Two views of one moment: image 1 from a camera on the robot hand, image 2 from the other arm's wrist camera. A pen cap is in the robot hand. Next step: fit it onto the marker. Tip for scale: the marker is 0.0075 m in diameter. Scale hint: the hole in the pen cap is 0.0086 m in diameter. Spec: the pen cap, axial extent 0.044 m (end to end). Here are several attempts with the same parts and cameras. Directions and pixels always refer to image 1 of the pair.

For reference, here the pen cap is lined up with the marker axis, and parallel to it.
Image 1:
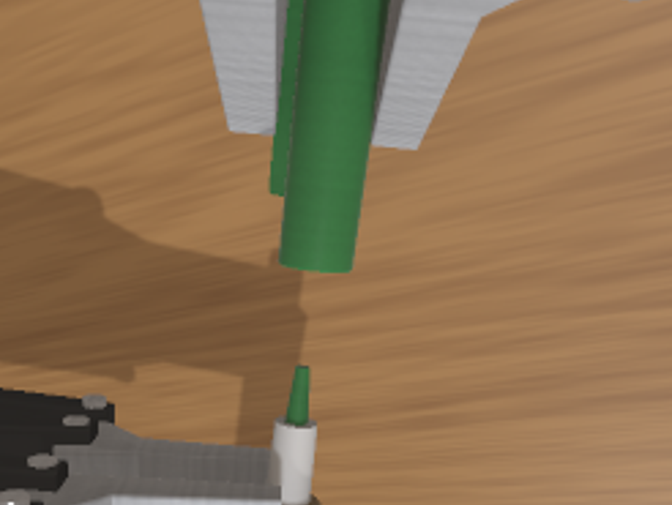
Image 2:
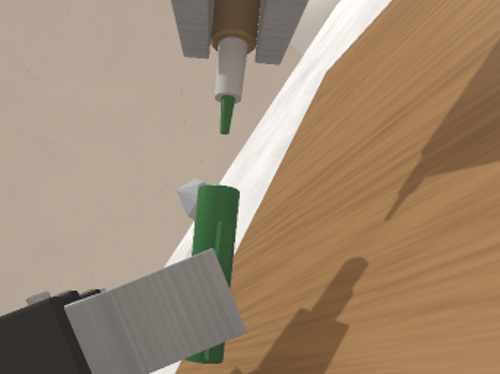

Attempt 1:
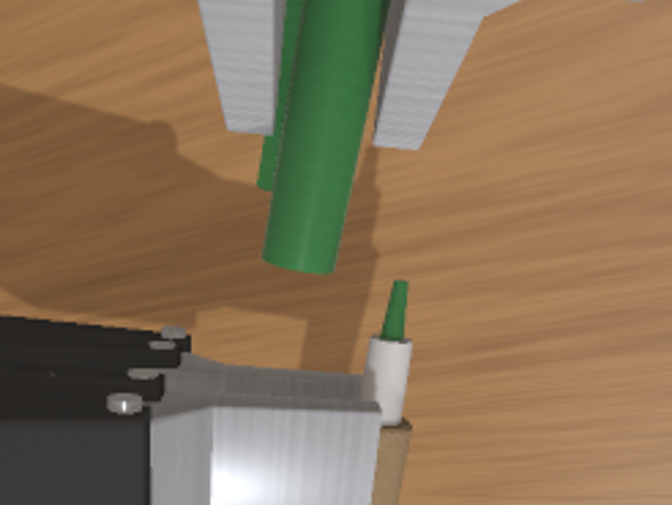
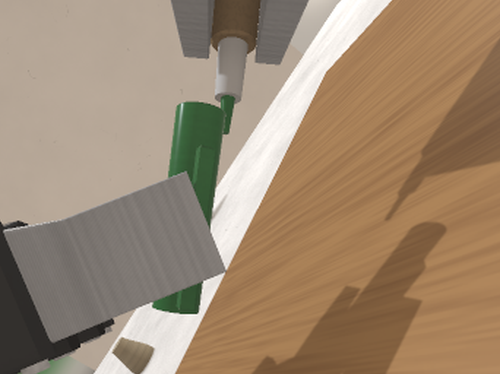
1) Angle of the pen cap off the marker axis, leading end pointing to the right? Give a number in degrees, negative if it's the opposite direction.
-5

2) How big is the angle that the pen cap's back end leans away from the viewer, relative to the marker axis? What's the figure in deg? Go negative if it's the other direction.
-2
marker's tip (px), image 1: [401, 280]

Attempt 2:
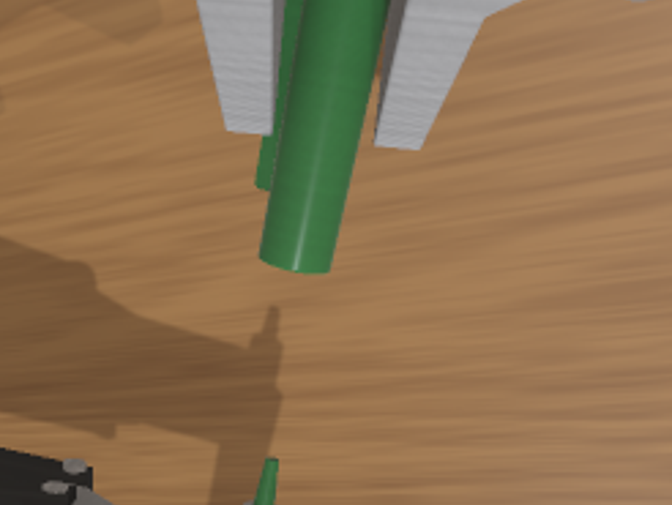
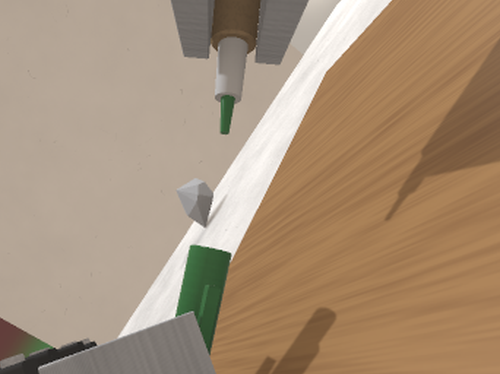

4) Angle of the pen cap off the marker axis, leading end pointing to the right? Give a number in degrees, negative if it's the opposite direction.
-1

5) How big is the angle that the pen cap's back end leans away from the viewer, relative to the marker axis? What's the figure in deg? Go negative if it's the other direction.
-6
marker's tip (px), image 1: [272, 458]

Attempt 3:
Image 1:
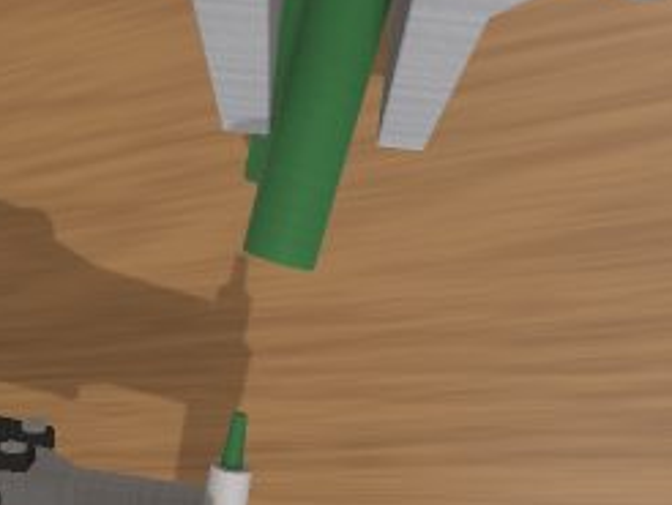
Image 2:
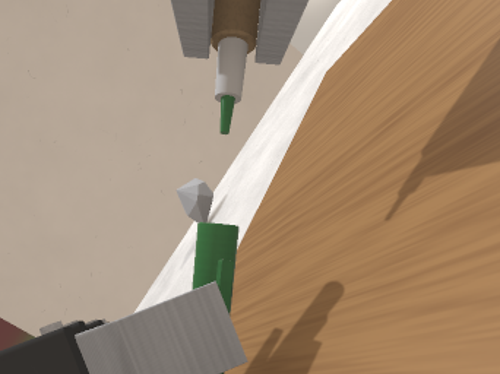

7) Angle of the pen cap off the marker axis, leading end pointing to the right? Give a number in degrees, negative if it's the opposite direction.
-5

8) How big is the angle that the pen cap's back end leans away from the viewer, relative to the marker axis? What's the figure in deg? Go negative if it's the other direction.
0
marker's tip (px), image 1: [240, 413]

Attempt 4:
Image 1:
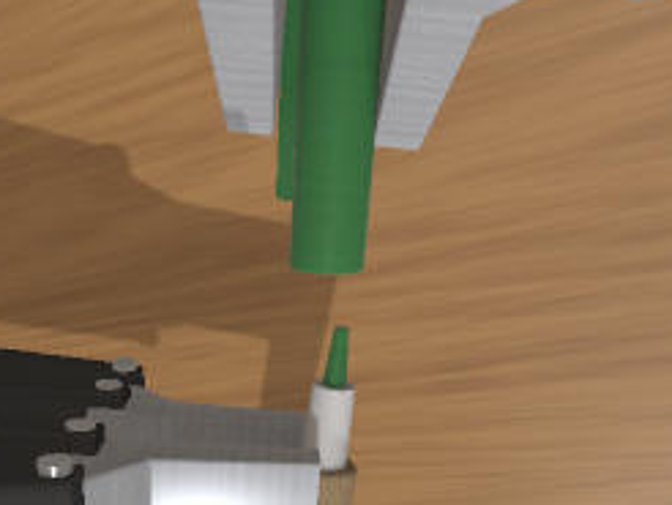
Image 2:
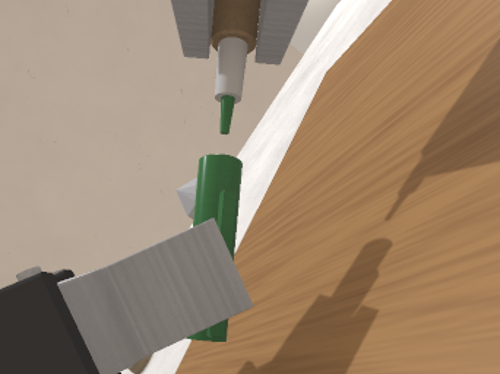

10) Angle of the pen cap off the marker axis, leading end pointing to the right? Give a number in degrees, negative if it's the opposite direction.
4

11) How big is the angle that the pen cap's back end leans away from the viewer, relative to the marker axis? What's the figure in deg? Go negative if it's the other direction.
0
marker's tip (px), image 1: [341, 328]

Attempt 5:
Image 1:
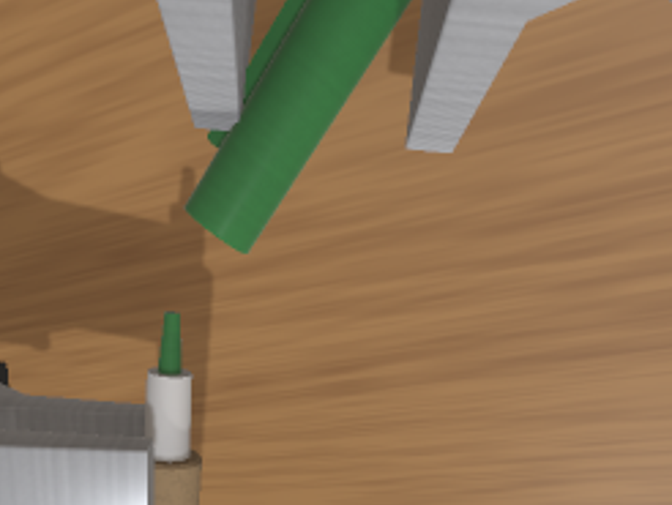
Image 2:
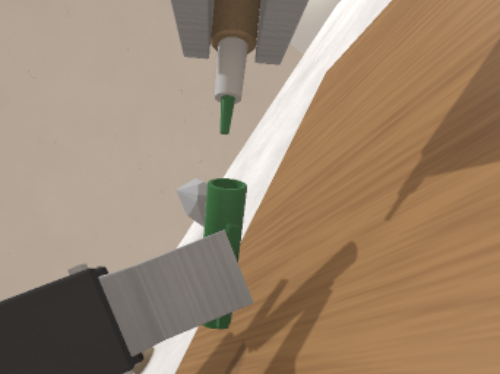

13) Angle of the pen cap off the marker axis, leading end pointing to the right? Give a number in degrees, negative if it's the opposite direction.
-30

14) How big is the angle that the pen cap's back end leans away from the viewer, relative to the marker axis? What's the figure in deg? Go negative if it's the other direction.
-2
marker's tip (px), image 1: [172, 312]
